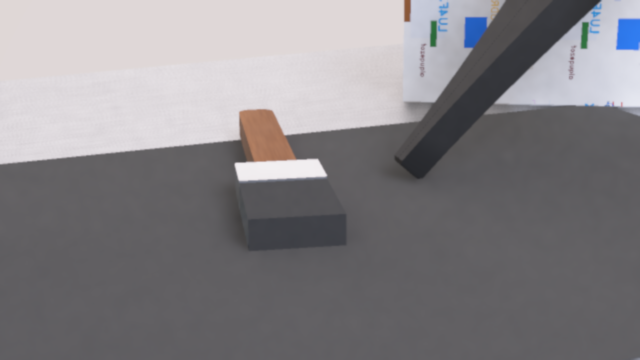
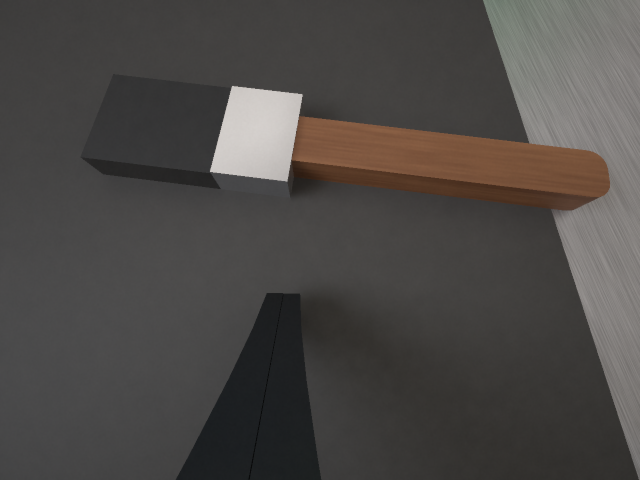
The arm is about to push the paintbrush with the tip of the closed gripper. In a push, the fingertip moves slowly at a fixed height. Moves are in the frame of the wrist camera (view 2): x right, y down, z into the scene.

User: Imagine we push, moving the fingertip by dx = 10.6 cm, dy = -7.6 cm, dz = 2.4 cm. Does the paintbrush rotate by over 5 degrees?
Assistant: Yes
